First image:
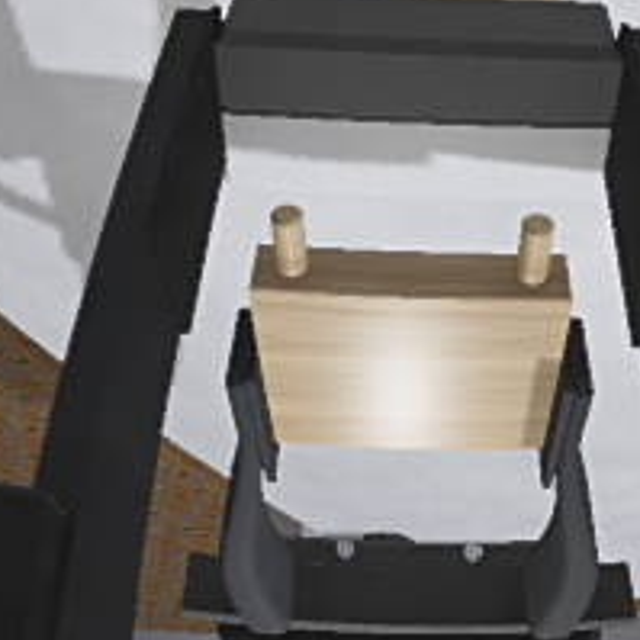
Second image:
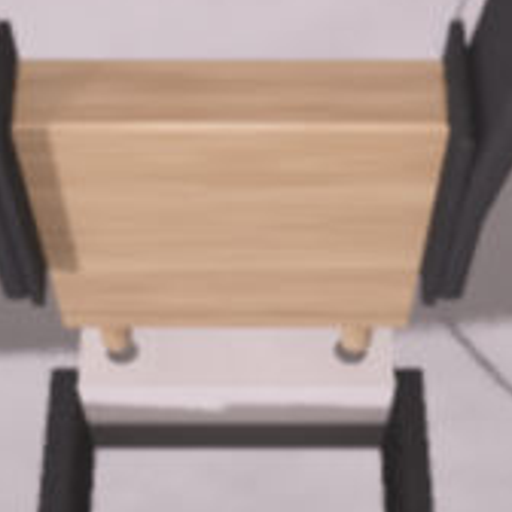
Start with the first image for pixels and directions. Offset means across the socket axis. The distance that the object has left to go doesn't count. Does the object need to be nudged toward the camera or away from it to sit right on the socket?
Away from it
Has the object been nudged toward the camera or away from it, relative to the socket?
Toward it
